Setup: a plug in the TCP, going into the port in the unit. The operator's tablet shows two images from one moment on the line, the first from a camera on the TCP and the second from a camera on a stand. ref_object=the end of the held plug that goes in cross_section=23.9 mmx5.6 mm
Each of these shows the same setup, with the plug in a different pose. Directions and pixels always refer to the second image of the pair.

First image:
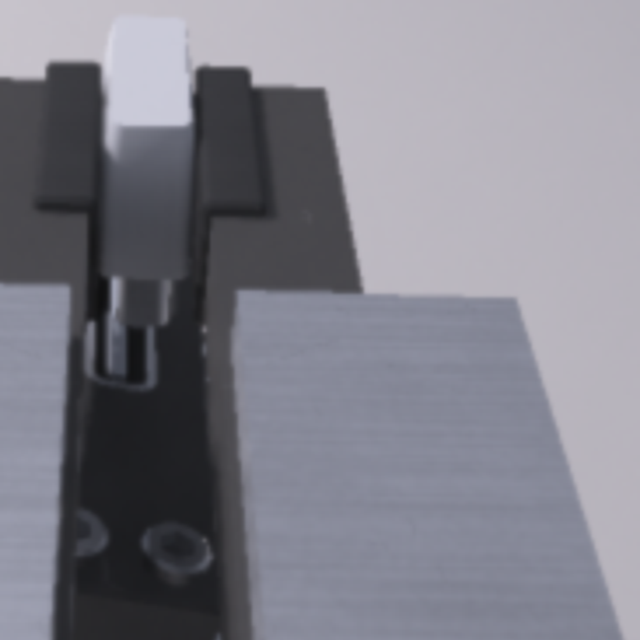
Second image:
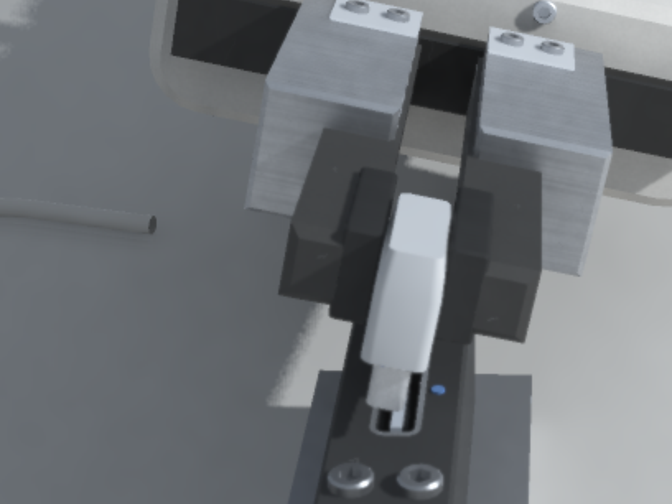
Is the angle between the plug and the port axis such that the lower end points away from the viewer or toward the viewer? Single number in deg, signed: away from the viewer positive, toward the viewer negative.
-3.1
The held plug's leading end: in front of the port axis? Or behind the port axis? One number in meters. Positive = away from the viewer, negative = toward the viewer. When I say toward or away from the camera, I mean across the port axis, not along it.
-0.0039
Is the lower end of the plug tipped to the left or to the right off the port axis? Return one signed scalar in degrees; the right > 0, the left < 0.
-11.5

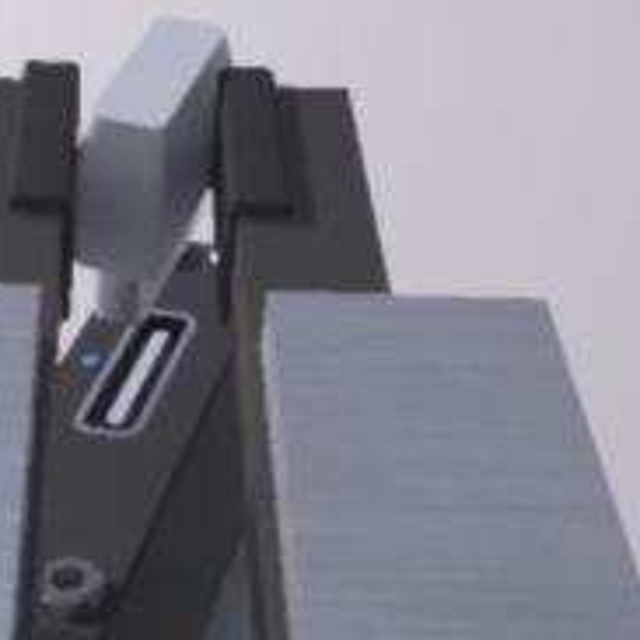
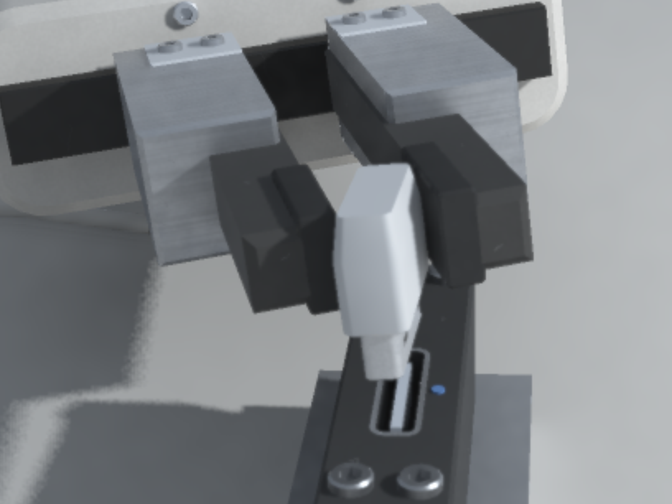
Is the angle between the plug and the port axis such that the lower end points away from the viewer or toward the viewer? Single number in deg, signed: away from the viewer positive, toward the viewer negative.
-6.6
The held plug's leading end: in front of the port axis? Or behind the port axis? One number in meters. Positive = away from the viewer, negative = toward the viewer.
-0.0056
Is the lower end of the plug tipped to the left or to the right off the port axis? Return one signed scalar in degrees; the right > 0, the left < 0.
5.8

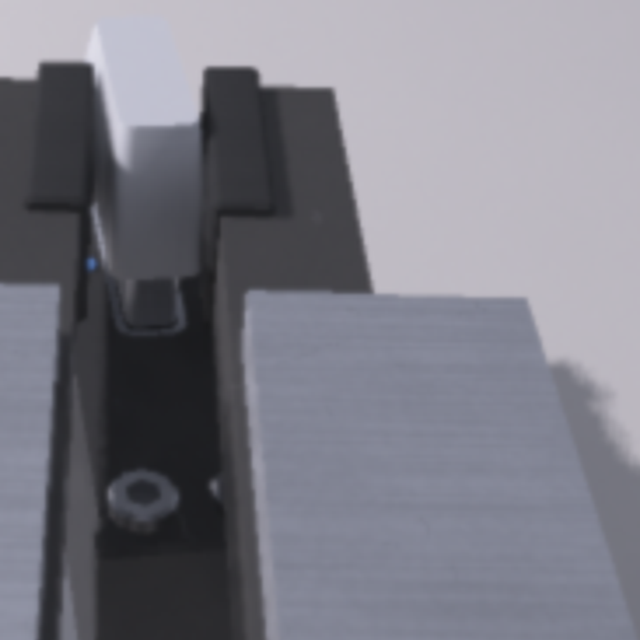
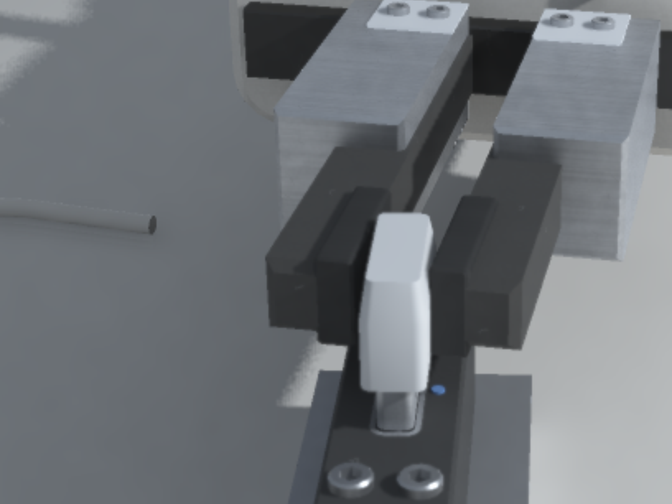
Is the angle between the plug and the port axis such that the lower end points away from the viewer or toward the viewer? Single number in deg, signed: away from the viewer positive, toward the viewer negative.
0.1
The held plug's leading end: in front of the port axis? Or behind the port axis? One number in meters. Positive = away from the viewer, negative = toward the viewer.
-0.0001
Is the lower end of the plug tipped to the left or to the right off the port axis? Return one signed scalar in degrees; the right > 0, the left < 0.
0.0

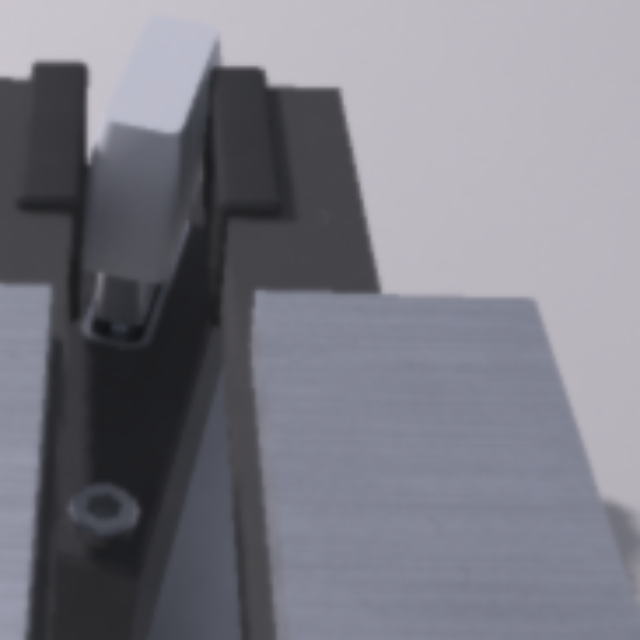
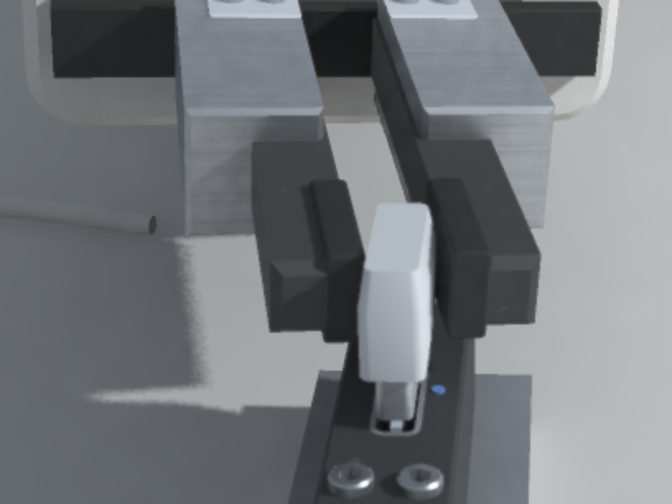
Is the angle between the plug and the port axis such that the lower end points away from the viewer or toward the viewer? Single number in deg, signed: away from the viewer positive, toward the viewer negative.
-0.1
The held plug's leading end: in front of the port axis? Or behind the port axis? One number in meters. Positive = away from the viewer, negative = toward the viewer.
-0.0002
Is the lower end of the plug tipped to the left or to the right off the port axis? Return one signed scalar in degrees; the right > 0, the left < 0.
0.2

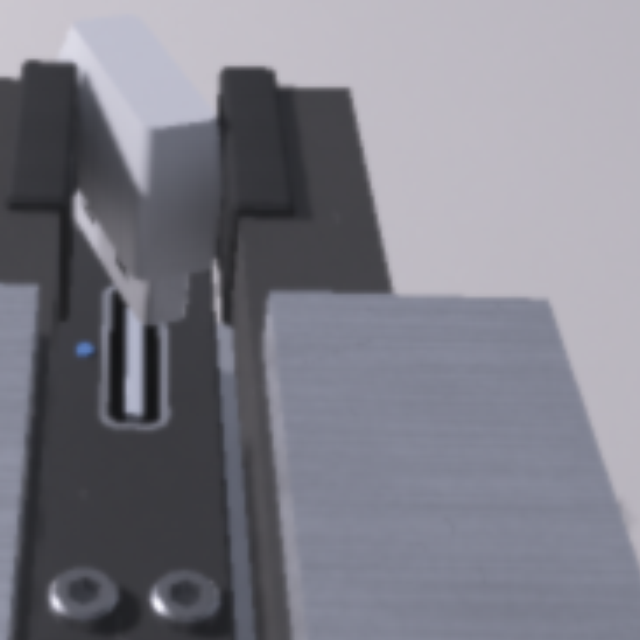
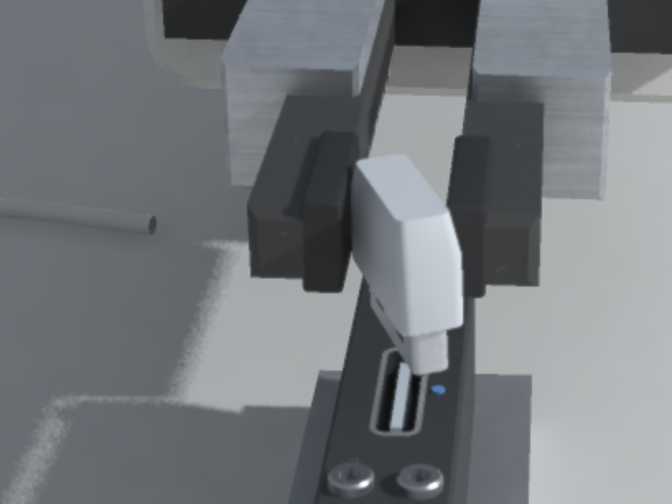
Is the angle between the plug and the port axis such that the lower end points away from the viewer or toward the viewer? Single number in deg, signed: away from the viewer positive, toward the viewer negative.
-0.1
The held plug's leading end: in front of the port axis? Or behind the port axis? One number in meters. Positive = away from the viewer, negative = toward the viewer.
-0.0029
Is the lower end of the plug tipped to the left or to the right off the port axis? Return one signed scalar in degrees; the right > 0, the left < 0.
1.6
